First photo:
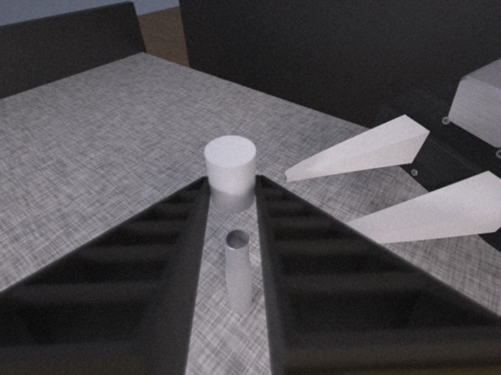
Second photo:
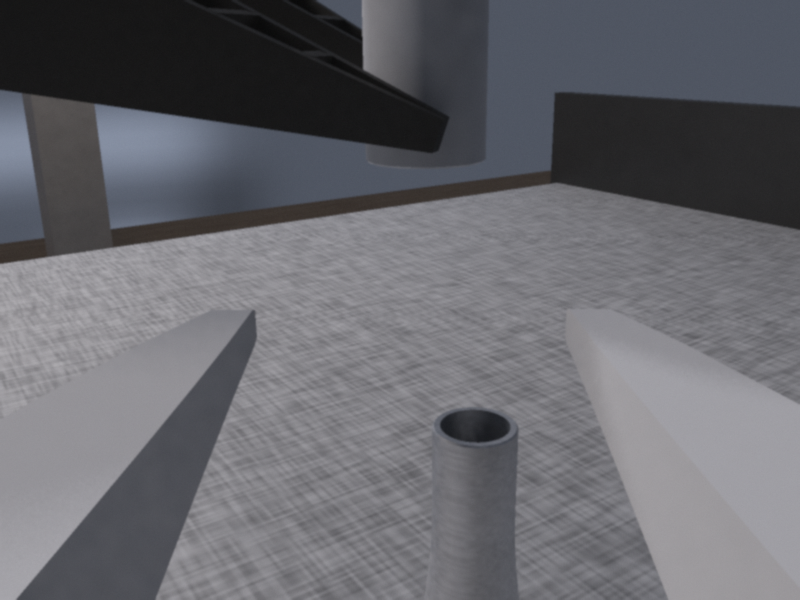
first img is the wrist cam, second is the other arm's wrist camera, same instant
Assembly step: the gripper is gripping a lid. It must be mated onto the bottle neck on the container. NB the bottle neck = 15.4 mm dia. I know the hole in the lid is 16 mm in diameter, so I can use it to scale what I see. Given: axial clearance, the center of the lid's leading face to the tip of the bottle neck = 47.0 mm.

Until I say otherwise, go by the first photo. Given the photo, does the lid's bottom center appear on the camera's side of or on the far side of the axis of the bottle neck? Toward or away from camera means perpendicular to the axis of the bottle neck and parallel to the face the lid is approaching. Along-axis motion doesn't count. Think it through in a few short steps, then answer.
The first photo: bottom at (233, 197), bottle neck at (236, 238)
The second photo: bottom at (425, 160), bottle neck at (475, 425)
Let g be the gap along the axis, d the offset away from the first photo's camera, and s the offset to the right in the first photo
s ≈ -0.1 mm
In the first photo it looks 18.3 mm out along the axis: 0.55 g + 0.84 d = 18.3
In the second photo it looks 42.3 mm out along the axis: 0.89 g - 0.07 d - 0.46 s = 42.3
Solving: g = 46.8 mm, d = -8.8 mm
Final answer: camera's side
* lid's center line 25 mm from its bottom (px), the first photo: (230, 153)
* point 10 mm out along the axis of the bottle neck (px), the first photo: (235, 228)
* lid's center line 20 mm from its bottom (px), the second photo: (425, 30)
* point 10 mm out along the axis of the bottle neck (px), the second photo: (476, 373)
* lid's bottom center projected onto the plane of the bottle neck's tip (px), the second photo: (426, 420)
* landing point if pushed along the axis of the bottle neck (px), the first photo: (237, 251)
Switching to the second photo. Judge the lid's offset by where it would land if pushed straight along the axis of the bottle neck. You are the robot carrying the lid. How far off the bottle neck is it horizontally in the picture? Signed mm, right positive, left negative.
-8.8 mm
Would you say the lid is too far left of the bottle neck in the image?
Yes
